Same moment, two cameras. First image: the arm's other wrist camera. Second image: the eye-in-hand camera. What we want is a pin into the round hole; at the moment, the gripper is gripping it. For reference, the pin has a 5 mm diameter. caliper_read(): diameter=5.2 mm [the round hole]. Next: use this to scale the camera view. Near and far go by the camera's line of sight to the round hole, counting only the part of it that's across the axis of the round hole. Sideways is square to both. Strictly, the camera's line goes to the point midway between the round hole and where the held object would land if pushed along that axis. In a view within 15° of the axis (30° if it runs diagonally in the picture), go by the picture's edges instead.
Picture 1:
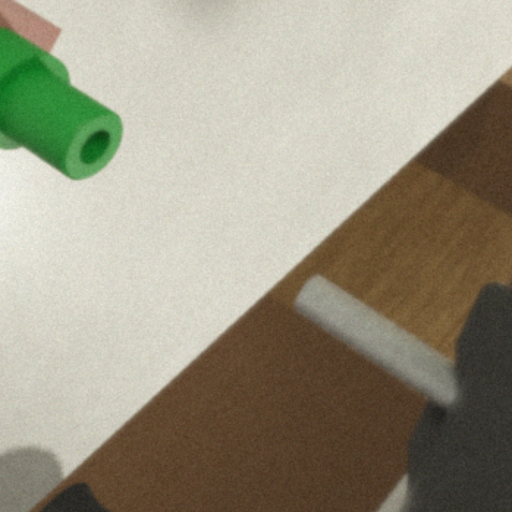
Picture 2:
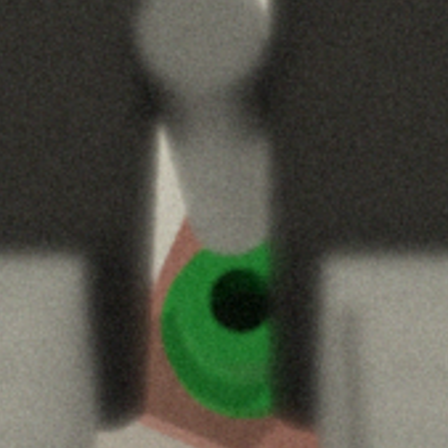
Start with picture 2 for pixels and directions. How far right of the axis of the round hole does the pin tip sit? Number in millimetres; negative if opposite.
0.4
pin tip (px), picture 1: (308, 293)
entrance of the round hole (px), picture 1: (95, 147)
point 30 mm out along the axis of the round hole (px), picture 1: (271, 262)
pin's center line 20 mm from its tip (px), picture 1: (447, 384)
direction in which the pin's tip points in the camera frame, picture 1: [-0.82, -0.47, 0.32]
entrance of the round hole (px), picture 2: (241, 300)
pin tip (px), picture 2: (231, 212)
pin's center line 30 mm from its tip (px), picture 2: (207, 67)
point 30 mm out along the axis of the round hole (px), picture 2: (228, 224)
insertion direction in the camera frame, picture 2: [0.02, 0.27, 0.96]
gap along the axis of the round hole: 36.2 mm
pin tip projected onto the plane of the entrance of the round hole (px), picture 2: (246, 307)
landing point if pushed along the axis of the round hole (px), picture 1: (91, 150)
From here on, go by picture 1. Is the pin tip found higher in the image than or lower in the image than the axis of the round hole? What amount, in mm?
lower, 0.7 mm
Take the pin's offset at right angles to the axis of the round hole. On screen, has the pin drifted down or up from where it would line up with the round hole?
Down
